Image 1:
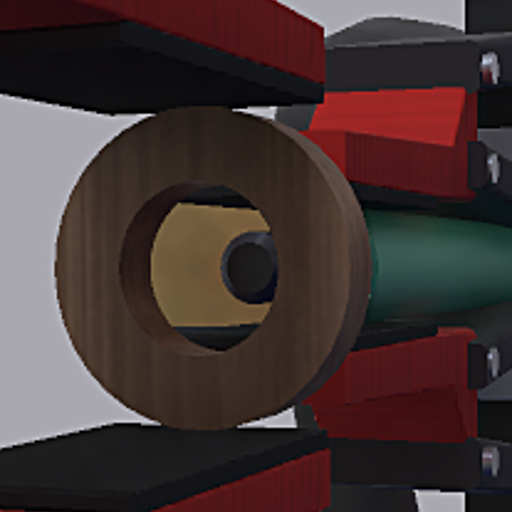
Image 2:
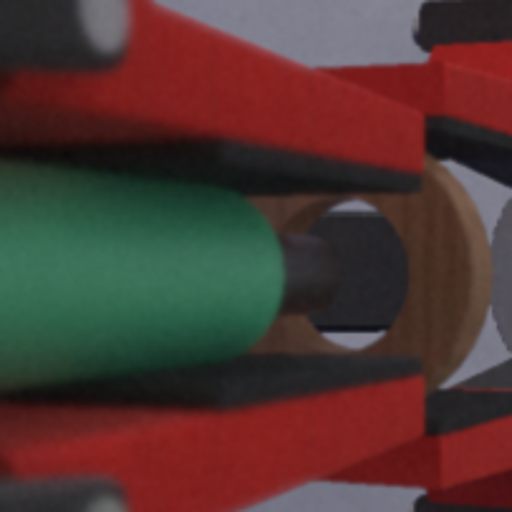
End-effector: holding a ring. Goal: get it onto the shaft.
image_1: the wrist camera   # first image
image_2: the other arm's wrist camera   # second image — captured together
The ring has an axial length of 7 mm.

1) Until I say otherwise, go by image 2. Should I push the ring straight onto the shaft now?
Yes. It's lined up and straight, so push it straight on.
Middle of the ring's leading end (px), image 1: [225, 268]
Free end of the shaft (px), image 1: [249, 267]
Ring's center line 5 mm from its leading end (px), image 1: [204, 268]
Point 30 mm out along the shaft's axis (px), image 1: [116, 269]
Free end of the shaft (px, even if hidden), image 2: [311, 274]
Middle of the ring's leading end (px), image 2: [337, 274]
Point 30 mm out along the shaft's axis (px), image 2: [416, 274]
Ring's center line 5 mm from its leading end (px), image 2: [355, 274]
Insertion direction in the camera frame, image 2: [-0.34, 0.00, -0.94]
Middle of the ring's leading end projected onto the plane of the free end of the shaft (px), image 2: [293, 274]
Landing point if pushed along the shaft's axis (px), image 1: [266, 267]
